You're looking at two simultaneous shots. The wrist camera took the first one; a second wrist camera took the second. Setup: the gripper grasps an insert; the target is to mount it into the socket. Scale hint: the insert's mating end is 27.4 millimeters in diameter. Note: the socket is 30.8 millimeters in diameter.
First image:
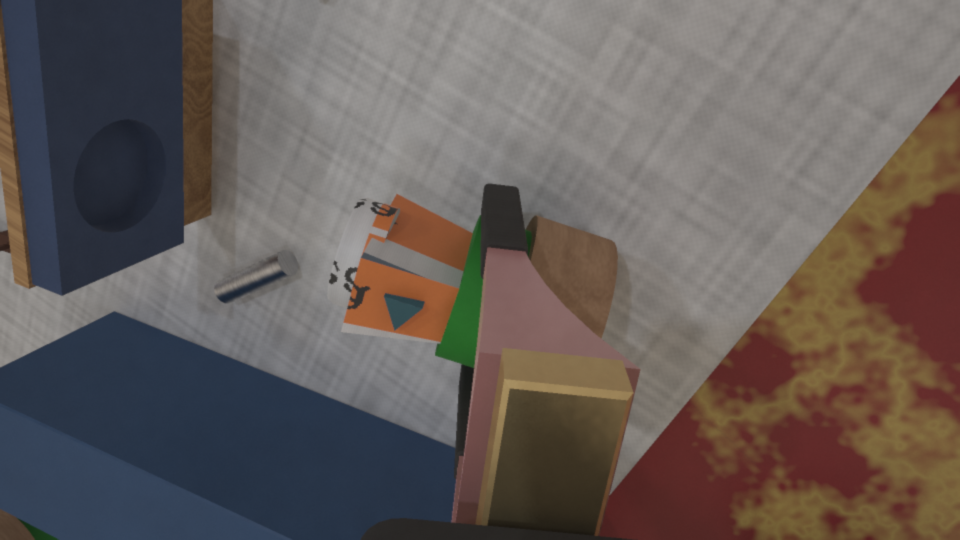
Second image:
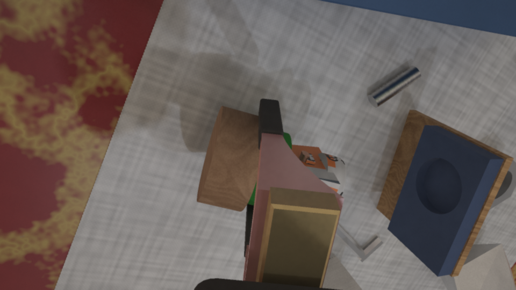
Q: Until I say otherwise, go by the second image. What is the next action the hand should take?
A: Swing the insert's tail end 16° toward the bottom of the picture and 10° toward the viewer, pivoting on its tip. Move the insert 3.0 mm toward the bottom of the picture and 2.2 mm toward the viewer. Then guide it straight in.
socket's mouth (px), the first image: (123, 176)
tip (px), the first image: (345, 249)
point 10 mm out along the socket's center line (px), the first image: (153, 186)
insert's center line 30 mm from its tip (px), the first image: (461, 286)
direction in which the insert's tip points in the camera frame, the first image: [-0.95, -0.31, -0.06]
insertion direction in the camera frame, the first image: [-0.92, -0.30, 0.26]
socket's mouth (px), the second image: (437, 185)
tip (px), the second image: (333, 184)
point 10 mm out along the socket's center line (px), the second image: (423, 186)
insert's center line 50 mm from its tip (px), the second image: (235, 159)
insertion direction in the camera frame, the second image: [0.92, 0.01, 0.39]
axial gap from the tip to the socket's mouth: 65.9 mm
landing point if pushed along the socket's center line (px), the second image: (433, 180)
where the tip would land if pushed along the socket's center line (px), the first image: (133, 178)
